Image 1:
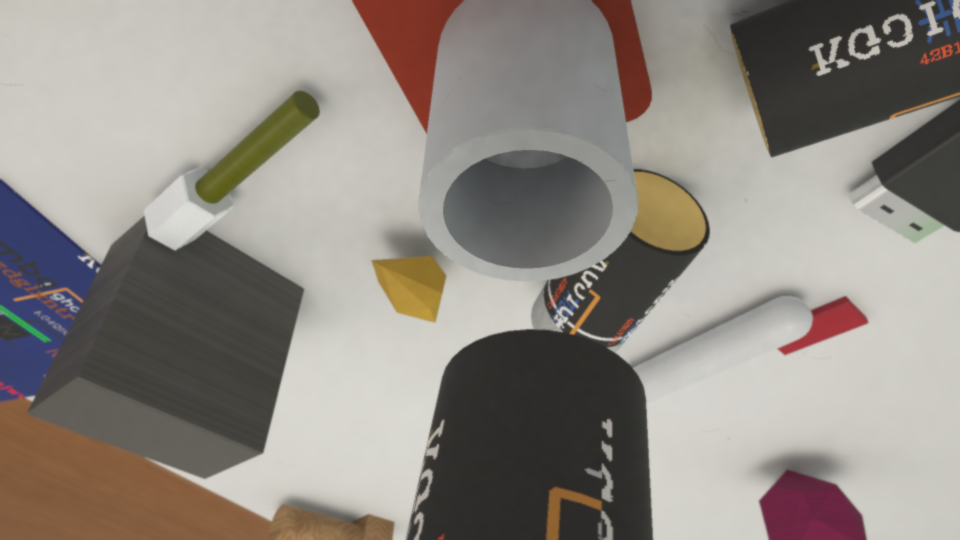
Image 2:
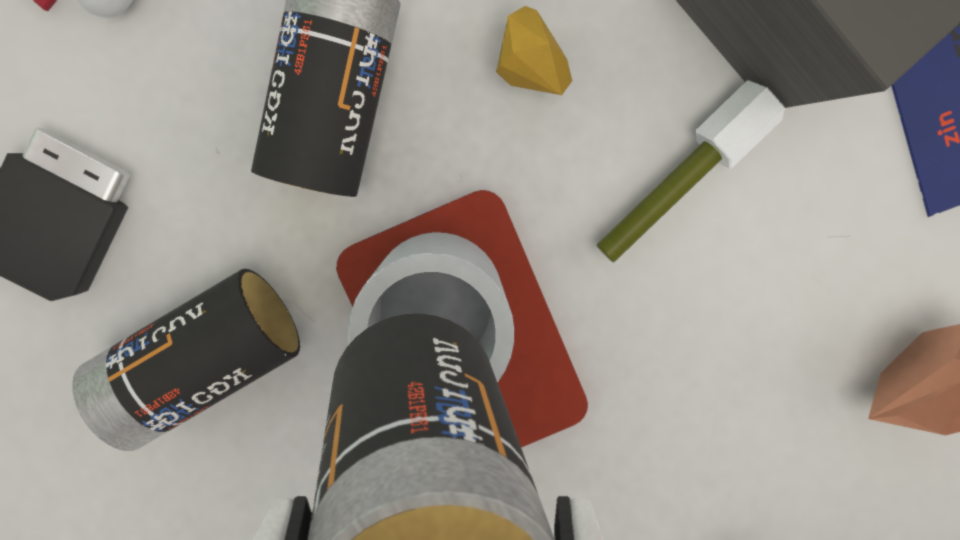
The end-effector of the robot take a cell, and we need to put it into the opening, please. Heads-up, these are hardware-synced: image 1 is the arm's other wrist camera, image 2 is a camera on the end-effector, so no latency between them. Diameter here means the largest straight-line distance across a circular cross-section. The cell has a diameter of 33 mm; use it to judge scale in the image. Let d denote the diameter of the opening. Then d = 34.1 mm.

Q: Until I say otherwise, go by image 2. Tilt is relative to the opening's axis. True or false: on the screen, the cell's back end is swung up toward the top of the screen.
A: False
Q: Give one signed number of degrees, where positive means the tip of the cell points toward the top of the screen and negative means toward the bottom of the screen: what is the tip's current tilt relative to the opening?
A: 8
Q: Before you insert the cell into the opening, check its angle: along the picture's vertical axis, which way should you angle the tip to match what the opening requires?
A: Down
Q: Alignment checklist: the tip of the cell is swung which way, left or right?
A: left
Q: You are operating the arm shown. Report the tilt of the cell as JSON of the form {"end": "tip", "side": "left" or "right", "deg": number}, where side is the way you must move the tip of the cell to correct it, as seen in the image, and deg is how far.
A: {"end": "tip", "side": "right", "deg": 6}
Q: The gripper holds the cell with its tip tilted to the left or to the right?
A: The tip is tilted to the left.
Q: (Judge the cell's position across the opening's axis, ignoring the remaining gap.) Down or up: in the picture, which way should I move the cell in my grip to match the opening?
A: up
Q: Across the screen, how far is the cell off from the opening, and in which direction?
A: 1.9 mm to the left
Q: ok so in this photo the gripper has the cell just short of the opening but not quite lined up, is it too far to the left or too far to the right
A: too far to the left
